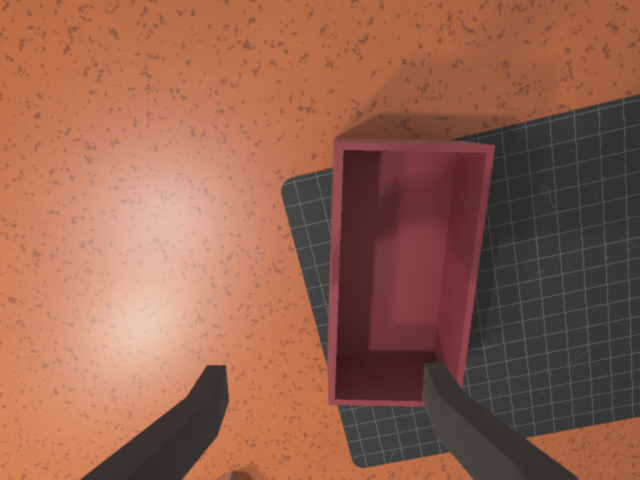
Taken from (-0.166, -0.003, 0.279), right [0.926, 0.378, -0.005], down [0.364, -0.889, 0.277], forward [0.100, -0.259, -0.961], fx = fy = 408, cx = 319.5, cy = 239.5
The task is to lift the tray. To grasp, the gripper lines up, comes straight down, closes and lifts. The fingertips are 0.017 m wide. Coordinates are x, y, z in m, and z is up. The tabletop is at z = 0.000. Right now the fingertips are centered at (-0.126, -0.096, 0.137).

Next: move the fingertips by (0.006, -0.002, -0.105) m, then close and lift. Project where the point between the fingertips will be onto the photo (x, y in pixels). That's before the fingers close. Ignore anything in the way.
(331, 289)

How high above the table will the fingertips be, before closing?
0.032 m

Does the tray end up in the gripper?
Yes.

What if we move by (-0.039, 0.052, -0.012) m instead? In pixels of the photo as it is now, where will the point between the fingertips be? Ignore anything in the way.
(284, 224)

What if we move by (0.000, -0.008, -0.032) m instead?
(318, 355)

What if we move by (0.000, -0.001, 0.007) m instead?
(324, 396)

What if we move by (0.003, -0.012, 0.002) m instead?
(320, 411)

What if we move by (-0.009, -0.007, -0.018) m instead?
(301, 364)

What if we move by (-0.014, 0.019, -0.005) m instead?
(310, 326)

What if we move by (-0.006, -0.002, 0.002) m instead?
(308, 384)
